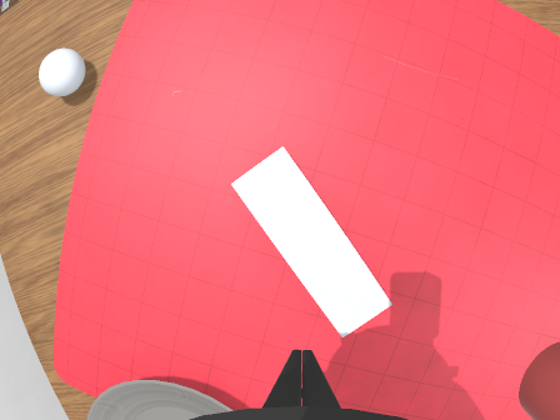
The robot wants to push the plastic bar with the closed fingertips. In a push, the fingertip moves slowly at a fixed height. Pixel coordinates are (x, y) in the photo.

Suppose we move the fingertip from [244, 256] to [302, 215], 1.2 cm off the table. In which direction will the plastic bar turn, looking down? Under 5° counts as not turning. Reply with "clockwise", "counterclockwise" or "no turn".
clockwise

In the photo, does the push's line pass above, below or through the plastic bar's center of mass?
Above it

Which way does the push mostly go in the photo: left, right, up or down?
right
